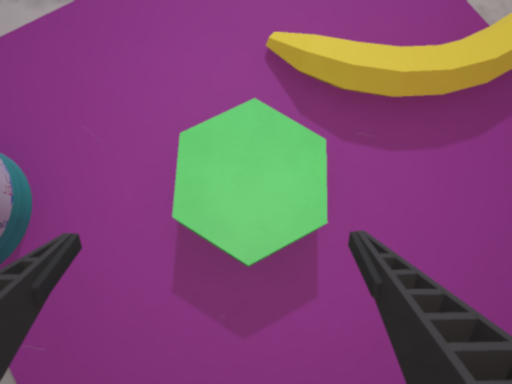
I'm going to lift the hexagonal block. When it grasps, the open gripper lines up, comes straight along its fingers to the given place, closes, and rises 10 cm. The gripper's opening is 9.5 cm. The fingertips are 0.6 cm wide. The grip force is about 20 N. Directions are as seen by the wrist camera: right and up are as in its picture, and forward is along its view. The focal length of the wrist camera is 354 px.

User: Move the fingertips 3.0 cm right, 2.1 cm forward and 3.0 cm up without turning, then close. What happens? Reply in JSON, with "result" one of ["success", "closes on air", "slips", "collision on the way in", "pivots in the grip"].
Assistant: {"result": "closes on air"}

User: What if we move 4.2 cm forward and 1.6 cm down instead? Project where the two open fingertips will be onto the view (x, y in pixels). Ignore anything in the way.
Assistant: (124, 263) and (325, 260)

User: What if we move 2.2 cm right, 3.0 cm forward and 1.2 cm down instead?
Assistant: (165, 258) and (381, 255)

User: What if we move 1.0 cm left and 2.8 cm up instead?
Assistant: (52, 162) and (320, 161)

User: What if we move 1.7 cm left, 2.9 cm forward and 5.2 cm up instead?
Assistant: (75, 110) and (293, 111)

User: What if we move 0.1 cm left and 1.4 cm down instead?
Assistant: (77, 279) and (345, 275)

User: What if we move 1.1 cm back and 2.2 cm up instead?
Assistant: (64, 175) and (357, 174)

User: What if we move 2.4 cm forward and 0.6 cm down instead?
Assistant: (109, 247) and (333, 245)
